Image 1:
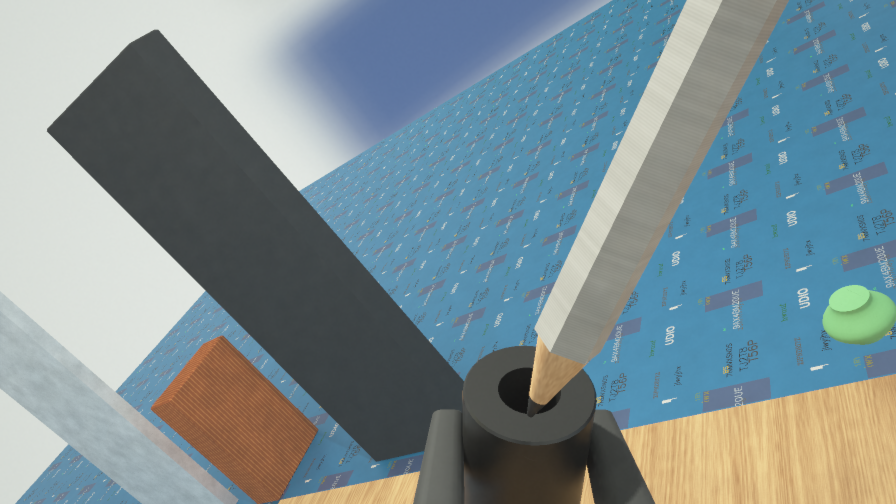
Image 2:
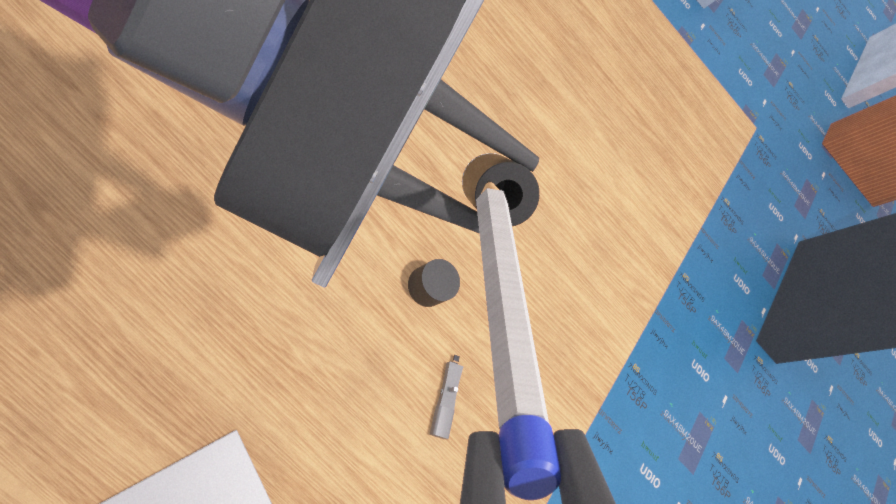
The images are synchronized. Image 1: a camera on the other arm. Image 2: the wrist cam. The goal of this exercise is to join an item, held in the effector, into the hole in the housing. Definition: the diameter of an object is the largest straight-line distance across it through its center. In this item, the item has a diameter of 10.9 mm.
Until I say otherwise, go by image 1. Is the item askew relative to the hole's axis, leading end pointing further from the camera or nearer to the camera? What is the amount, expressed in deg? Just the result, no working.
Nearer, 8 degrees
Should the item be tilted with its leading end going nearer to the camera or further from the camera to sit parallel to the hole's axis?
Further
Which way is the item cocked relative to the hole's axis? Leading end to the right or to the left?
Left
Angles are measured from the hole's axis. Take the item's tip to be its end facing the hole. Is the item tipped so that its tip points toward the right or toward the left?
Its tip points toward the left.
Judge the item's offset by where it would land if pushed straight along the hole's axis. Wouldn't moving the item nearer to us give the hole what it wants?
No
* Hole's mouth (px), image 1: [529, 390]
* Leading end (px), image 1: [529, 414]
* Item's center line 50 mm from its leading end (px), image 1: [665, 144]
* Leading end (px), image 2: [489, 181]
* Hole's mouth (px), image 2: [507, 195]
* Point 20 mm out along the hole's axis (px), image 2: [518, 203]
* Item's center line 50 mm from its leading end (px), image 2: [499, 253]
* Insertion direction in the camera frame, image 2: [-0.10, -0.21, 0.97]
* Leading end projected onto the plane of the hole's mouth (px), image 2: [487, 180]
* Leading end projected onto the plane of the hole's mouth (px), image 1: [528, 430]
